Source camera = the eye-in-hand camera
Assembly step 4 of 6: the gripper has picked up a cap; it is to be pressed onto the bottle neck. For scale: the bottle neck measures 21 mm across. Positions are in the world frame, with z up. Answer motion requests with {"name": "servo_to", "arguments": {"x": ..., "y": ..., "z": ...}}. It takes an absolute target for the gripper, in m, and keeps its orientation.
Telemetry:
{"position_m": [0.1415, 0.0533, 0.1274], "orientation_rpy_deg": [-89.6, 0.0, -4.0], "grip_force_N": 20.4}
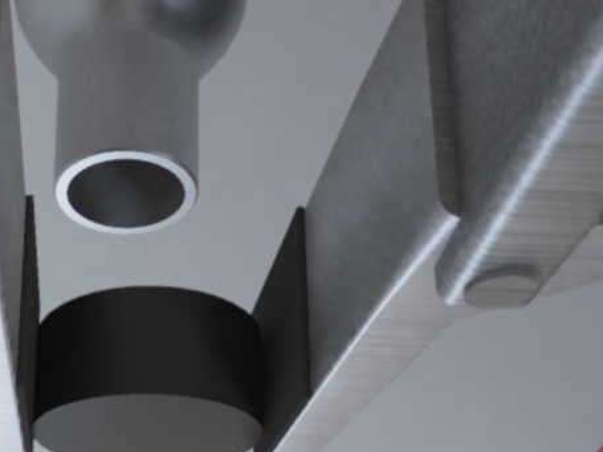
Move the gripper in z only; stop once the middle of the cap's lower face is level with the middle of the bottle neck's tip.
{"name": "servo_to", "arguments": {"x": 0.1415, "y": 0.0533, "z": 0.0997}}

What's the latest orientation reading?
[-89.6, 0.0, -4.0]

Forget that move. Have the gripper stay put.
{"name": "servo_to", "arguments": {"x": 0.1415, "y": 0.0533, "z": 0.1274}}
